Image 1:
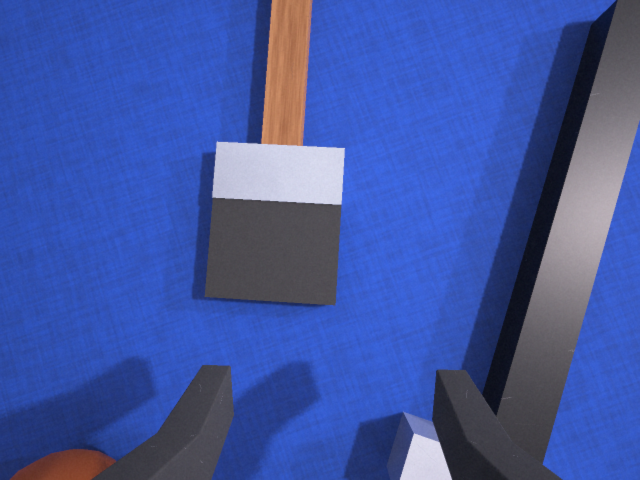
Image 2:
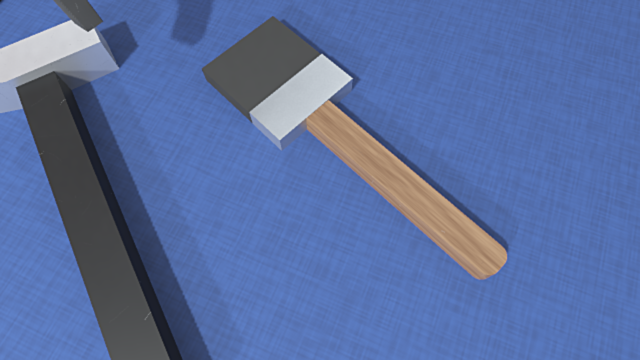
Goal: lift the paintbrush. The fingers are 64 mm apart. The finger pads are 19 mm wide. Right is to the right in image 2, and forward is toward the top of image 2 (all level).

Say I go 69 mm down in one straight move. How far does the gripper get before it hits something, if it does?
About 60 mm
